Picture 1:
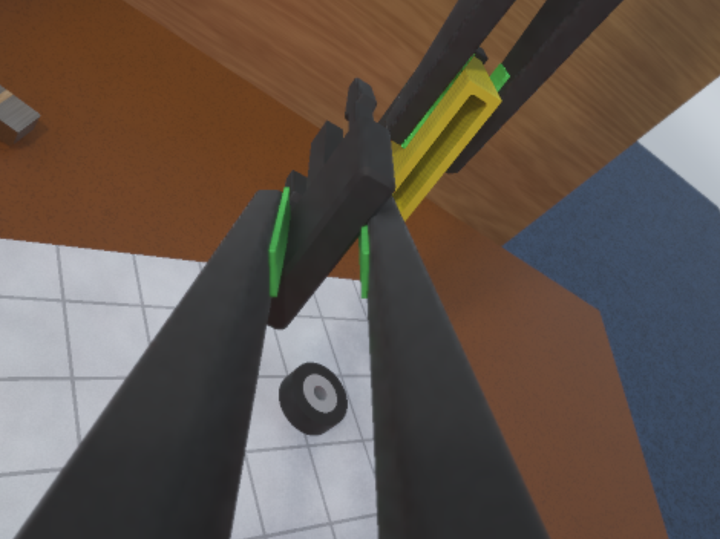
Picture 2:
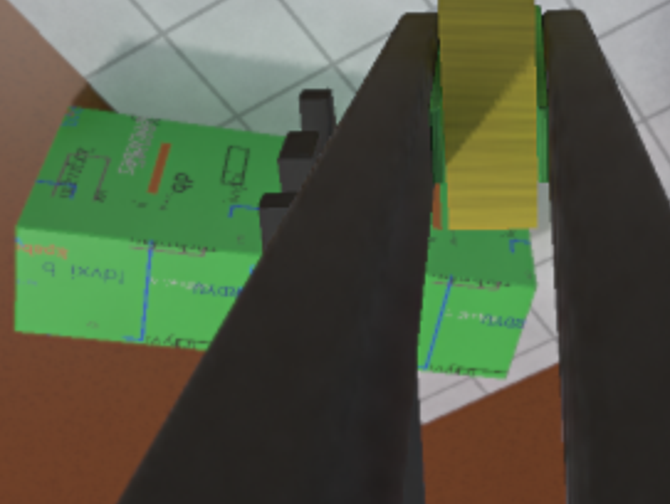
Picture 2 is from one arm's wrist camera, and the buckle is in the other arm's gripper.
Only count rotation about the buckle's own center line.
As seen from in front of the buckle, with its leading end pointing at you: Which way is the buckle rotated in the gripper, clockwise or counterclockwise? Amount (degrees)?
32 deg counterclockwise

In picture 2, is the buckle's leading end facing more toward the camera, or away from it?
toward

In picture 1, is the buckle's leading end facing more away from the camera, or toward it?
away
